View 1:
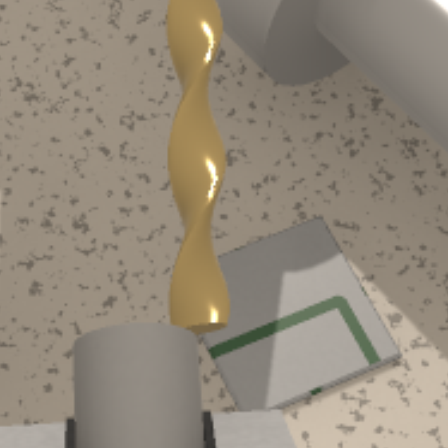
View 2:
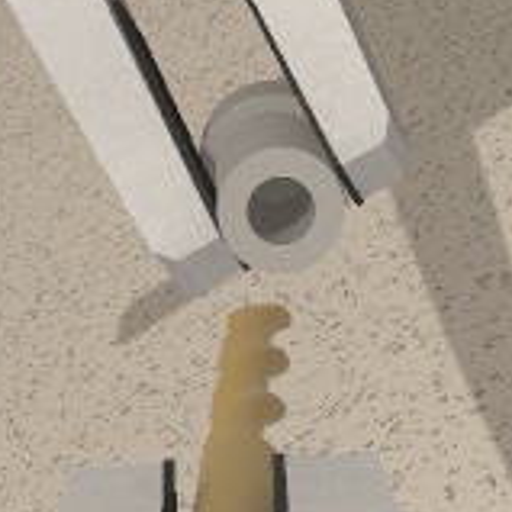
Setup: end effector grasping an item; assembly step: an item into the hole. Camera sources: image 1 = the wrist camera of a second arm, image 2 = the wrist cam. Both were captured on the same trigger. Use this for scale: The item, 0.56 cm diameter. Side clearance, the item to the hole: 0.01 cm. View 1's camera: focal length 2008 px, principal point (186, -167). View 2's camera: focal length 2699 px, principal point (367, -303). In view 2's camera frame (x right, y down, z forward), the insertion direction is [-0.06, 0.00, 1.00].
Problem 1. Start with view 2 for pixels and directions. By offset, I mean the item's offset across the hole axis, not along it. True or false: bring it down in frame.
False
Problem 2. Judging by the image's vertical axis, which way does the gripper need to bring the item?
Up
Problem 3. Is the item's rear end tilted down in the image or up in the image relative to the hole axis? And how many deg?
Down, 0.4°
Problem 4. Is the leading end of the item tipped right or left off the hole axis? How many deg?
Right, 3.0°
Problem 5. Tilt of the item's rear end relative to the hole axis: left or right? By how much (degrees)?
Left, 3.0°
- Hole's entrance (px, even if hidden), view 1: (135, 344)
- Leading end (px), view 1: (199, 329)
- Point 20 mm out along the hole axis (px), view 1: (124, 130)
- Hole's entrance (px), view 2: (280, 210)
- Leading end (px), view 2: (259, 320)
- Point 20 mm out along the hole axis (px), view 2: (288, 258)
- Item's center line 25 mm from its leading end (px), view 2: (249, 398)
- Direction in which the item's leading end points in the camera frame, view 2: [-0.01, 0.00, 1.00]
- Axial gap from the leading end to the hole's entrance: 0.0032 m
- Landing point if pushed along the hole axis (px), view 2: (258, 311)
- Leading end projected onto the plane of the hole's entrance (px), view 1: (202, 364)
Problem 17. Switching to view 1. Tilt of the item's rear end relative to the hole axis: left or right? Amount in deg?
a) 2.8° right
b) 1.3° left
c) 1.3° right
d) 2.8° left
a
